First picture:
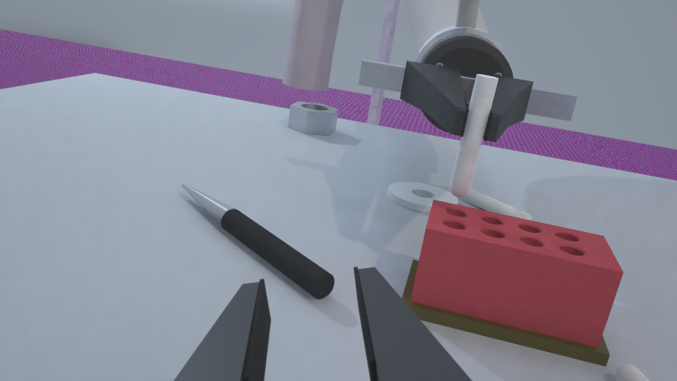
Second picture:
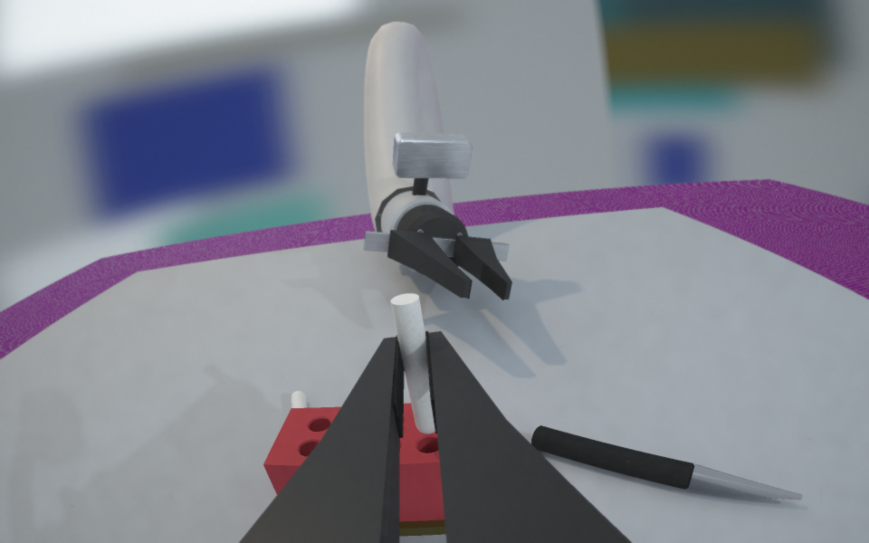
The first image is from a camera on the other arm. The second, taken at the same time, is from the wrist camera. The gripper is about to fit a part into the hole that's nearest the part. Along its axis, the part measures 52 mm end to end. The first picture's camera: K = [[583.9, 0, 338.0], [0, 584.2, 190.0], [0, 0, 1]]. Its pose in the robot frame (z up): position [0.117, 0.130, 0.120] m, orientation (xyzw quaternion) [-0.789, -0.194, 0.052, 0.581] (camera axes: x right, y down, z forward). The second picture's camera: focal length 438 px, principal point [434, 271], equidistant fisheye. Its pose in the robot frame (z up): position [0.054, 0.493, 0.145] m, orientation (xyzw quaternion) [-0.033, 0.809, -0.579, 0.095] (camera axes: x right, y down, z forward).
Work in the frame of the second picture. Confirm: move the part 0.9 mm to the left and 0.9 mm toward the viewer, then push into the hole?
No. That move goes the wrong way. Move the part 0.9 mm to the left and 0.9 mm away from the viewer. Then push it straight in.
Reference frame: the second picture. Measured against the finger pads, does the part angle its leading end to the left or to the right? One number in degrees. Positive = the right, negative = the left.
1
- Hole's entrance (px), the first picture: [456, 212]
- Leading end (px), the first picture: [457, 196]
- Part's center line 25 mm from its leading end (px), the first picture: [471, 140]
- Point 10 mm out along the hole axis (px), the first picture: [461, 190]
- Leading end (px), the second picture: [429, 430]
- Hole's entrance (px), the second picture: [429, 443]
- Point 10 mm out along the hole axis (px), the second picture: [425, 422]
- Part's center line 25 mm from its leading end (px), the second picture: [418, 373]
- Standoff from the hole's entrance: 6.8 mm
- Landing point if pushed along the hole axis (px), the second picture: [431, 444]
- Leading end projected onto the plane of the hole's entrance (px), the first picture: [454, 211]
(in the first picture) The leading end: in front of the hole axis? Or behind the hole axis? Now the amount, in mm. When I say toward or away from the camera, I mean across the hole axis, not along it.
Behind, 0.8 mm
